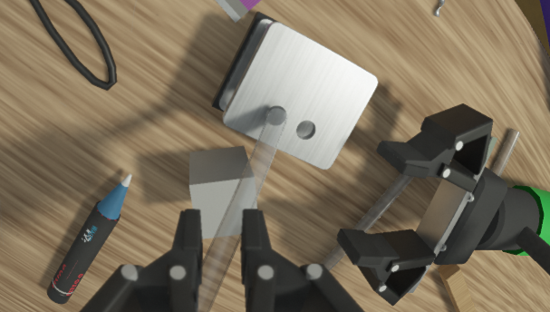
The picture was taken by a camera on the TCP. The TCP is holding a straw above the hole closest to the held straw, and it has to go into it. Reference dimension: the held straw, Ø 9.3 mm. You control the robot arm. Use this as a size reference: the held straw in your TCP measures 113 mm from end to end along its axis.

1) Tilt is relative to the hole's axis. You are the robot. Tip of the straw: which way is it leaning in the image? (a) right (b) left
a

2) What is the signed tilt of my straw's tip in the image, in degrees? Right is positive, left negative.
25°

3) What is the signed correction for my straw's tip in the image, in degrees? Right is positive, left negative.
-25°

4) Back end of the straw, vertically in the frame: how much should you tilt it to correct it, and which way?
27°, up

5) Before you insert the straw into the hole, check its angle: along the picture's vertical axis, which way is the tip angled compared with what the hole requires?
Up

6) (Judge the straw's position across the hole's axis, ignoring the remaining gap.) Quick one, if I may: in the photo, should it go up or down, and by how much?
Down, 1.3 mm

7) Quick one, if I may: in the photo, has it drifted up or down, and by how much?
Up, 1.3 mm

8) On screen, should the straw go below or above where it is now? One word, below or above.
below
